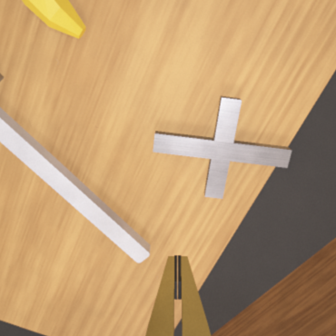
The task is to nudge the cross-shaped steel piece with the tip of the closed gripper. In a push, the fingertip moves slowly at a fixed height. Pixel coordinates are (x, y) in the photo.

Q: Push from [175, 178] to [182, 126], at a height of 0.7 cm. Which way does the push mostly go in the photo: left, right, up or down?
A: up

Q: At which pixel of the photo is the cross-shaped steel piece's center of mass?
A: [221, 149]

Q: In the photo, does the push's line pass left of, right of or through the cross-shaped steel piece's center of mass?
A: Left of it

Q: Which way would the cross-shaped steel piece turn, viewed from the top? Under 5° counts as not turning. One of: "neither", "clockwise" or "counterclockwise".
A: clockwise
